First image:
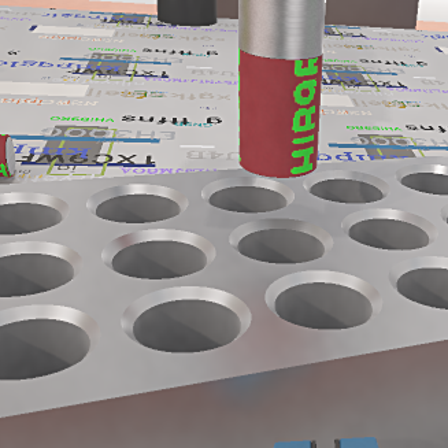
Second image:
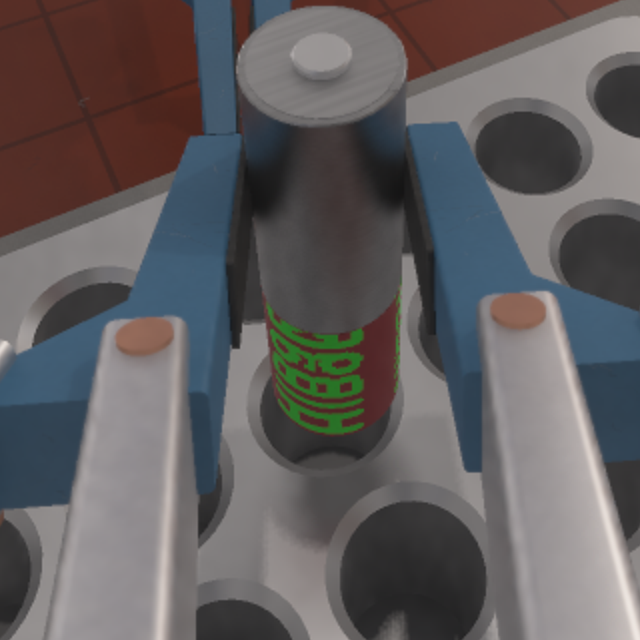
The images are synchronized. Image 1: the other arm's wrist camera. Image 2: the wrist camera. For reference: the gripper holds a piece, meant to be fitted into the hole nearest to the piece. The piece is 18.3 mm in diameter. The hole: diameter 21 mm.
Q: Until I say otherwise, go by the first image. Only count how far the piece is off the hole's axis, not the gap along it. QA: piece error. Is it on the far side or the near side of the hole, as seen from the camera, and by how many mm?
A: Far side, 5.8 mm

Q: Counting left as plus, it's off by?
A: 1.3 mm

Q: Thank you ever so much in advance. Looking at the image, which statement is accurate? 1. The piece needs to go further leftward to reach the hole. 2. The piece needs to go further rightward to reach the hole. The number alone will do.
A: 2
